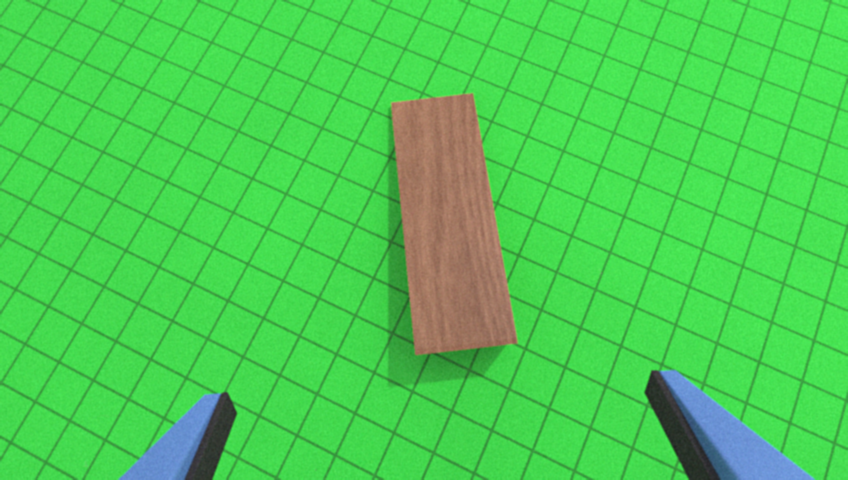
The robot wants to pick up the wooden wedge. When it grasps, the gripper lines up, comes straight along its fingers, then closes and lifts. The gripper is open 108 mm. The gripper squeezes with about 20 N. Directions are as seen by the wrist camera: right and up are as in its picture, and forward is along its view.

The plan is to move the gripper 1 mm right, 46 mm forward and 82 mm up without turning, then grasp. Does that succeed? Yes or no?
No
